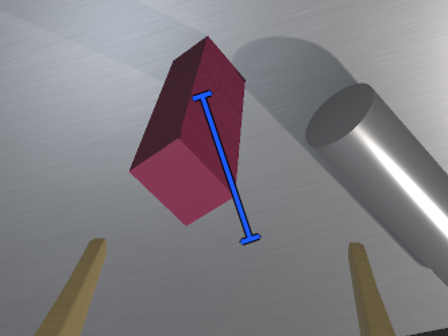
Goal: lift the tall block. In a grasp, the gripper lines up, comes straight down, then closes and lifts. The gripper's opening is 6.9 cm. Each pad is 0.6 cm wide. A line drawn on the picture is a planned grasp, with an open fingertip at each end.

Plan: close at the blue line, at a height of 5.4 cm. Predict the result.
A finger hits the tall block on the way in.
